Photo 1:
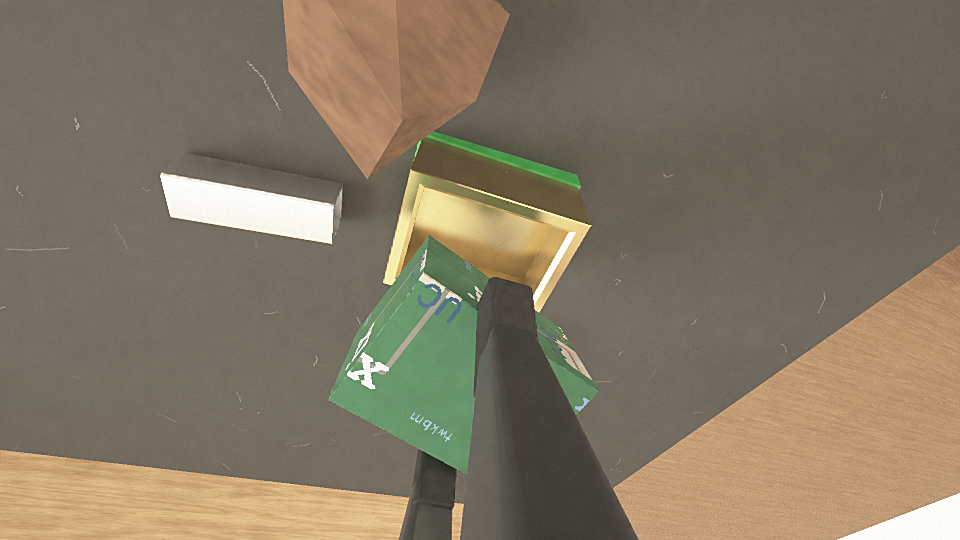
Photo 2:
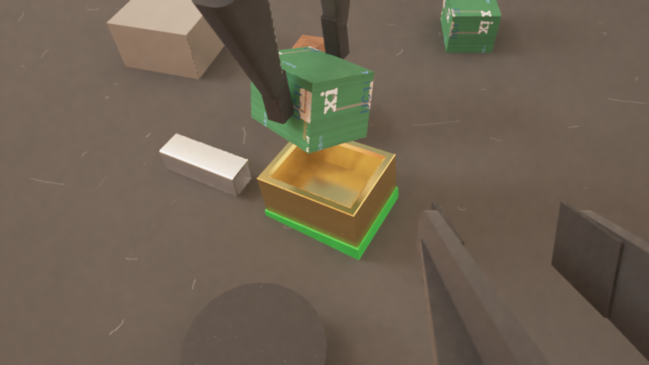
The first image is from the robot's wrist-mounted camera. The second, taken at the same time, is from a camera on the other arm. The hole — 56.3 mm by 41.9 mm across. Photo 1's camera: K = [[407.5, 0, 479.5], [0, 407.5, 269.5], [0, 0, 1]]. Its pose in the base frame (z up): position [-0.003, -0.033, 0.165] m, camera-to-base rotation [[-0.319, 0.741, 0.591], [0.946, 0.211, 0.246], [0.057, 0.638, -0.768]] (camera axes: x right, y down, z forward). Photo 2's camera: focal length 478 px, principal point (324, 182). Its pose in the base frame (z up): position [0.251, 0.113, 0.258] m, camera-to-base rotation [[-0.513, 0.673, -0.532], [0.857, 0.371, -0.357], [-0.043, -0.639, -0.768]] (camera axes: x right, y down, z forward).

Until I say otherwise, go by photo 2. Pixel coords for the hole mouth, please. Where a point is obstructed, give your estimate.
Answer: (326, 166)
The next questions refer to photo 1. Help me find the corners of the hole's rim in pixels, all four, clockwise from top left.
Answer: (423, 189), (569, 234), (526, 310), (399, 276)
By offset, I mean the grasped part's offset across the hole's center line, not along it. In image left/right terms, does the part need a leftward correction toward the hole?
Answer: No
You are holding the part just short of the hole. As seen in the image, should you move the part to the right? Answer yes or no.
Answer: Yes
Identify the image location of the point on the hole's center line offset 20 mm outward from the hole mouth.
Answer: (479, 290)
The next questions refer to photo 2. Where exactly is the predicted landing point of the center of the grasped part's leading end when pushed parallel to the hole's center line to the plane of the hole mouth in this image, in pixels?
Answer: (315, 170)
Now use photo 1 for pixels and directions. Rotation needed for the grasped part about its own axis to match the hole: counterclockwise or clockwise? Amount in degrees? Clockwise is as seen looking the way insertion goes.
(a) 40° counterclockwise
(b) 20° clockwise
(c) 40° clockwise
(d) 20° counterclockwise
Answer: d
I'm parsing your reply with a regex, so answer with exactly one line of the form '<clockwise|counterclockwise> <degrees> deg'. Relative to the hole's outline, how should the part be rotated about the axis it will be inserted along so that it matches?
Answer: counterclockwise 20 deg
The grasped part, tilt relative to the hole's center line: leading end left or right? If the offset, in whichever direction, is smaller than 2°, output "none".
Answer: left
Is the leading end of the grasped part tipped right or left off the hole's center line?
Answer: left
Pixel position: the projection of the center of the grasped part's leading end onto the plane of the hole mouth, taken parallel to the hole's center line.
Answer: (466, 265)
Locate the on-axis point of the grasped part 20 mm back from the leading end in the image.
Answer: (464, 360)
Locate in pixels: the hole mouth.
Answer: (480, 256)
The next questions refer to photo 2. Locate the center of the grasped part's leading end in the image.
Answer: (307, 127)
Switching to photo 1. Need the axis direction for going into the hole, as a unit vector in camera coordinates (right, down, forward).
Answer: [0.03, -0.62, 0.79]
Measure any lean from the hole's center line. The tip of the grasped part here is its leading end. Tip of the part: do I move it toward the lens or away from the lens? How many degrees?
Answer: Toward the lens, 20°
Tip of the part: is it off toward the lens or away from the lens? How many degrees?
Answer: Away from the lens, 20°
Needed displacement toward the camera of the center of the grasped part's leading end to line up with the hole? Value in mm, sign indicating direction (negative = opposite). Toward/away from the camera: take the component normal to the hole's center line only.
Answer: +4.5
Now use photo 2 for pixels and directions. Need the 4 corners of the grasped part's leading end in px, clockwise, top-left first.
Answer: (251, 117), (306, 105), (366, 137), (308, 154)
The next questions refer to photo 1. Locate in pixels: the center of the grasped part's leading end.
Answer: (461, 329)
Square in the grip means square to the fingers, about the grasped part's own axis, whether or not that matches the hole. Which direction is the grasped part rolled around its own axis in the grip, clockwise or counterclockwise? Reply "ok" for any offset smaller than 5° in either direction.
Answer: clockwise
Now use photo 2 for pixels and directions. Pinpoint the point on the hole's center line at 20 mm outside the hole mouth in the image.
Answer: (322, 142)
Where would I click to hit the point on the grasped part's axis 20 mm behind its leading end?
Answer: (309, 92)
